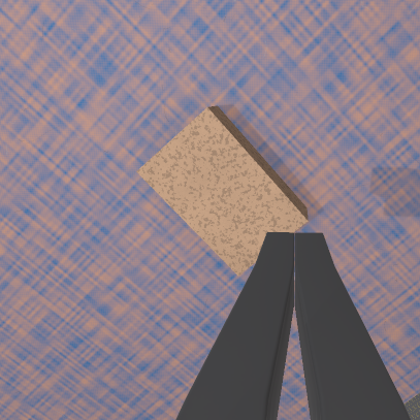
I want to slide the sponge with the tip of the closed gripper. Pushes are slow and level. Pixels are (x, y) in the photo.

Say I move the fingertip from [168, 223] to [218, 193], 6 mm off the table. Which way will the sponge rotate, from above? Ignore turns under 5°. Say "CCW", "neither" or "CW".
neither
